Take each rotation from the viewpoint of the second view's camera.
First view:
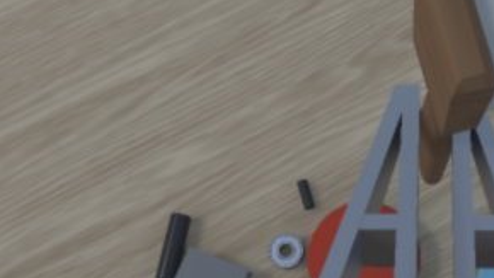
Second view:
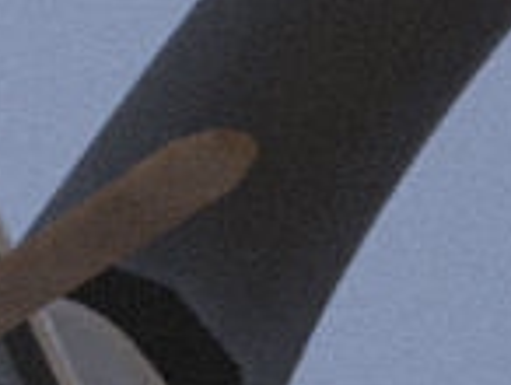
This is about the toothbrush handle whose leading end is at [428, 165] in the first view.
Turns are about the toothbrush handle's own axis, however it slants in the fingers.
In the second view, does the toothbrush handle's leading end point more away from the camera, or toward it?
toward
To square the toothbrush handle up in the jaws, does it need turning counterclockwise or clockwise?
counterclockwise
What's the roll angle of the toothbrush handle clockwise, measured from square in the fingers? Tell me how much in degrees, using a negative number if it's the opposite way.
16
